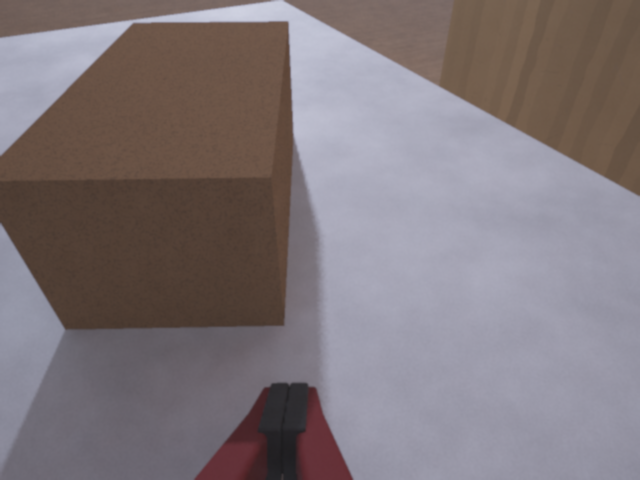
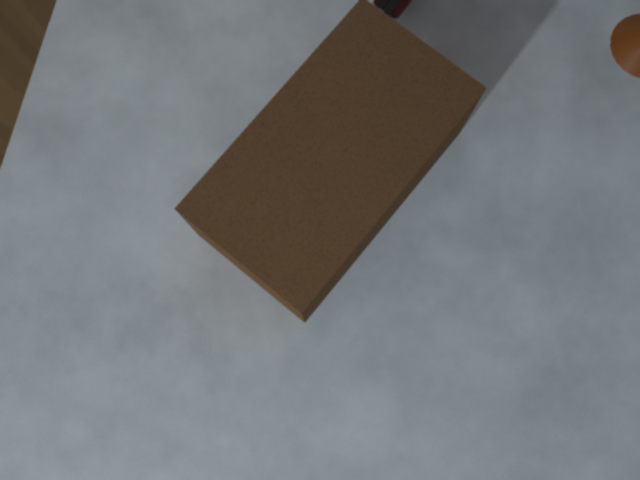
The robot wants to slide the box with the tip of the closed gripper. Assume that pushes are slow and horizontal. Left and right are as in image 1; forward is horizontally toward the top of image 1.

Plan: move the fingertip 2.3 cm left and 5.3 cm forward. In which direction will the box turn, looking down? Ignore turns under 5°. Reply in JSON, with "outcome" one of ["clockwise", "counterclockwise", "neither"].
{"outcome": "neither"}

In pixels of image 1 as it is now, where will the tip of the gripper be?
(242, 286)

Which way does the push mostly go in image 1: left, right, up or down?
up

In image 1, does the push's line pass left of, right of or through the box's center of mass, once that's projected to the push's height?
Through it
